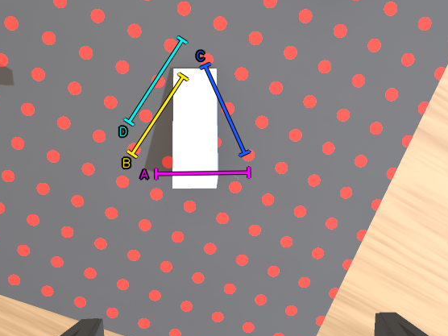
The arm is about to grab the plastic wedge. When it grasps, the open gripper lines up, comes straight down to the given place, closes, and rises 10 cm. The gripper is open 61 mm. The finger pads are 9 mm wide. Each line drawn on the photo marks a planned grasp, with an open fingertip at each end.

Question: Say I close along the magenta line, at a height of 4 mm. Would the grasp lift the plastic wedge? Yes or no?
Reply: Yes
